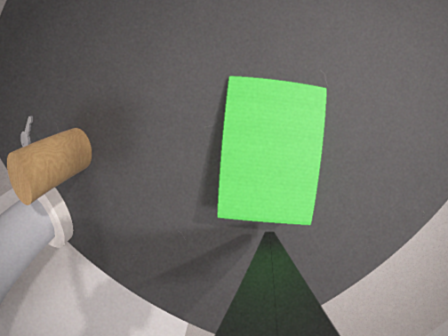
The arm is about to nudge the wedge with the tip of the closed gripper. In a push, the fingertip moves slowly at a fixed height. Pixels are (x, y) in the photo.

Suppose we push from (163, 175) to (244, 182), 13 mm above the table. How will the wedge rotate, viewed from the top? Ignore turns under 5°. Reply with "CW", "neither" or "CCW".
CCW

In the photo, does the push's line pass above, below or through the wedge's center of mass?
Below it

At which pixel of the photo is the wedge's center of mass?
(269, 166)

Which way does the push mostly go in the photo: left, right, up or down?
right
